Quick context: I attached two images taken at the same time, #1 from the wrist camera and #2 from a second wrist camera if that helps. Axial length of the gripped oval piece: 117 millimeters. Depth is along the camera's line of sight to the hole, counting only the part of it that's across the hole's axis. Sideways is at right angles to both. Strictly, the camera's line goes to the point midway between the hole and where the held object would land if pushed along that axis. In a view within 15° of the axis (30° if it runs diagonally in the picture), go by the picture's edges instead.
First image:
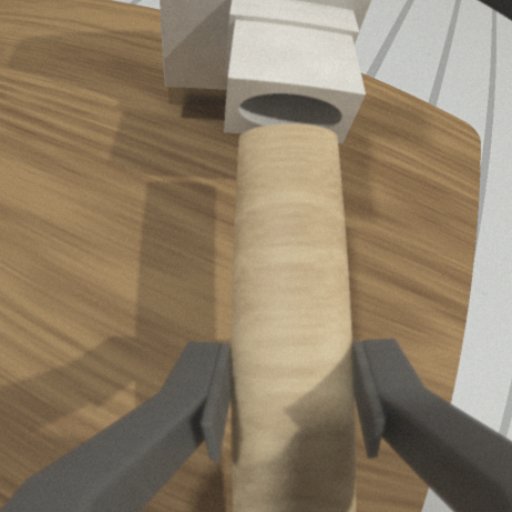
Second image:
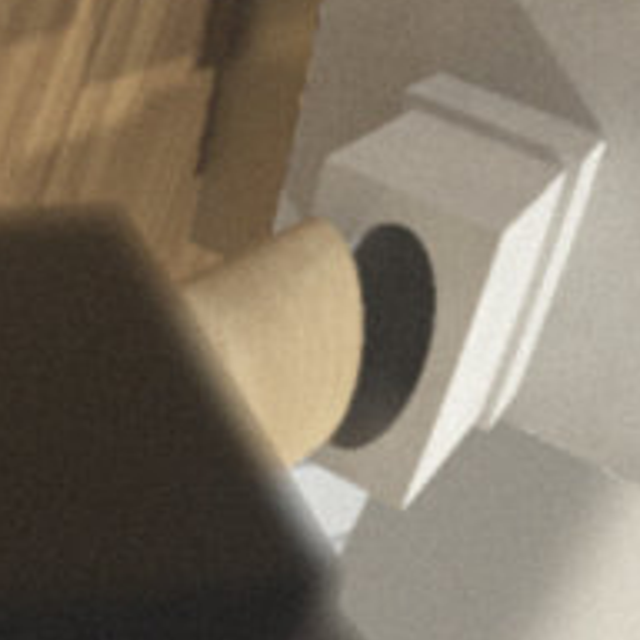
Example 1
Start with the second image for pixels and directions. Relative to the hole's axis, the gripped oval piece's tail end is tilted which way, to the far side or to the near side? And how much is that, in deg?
far side, 2°
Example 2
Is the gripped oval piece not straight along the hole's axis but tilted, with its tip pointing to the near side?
yes
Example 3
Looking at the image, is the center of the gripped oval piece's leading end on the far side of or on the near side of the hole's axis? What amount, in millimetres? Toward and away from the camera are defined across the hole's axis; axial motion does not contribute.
far side, 3 mm
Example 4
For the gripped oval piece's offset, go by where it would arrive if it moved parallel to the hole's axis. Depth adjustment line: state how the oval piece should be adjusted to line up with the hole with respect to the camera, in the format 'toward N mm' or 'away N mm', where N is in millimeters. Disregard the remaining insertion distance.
toward 3 mm
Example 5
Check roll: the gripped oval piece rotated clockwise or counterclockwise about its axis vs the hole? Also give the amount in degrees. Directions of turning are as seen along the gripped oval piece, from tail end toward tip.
counterclockwise, 11°
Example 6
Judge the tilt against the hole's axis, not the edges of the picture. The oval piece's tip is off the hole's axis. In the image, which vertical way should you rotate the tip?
Up
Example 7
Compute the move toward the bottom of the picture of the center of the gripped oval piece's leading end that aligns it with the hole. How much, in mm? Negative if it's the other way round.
5
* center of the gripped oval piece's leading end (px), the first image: (288, 138)
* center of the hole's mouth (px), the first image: (291, 112)
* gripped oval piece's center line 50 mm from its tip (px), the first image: (291, 309)
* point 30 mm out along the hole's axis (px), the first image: (294, 200)
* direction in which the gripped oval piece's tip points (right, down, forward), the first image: [-0.02, -0.94, 0.34]
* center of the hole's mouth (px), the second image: (368, 342)
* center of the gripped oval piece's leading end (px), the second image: (309, 337)
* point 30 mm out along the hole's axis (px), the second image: (243, 450)
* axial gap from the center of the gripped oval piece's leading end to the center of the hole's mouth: 5 mm
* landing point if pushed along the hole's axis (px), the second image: (328, 322)
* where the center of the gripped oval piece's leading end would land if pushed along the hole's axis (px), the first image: (287, 125)
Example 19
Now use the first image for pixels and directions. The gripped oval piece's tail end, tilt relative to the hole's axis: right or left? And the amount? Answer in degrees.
left, 1°
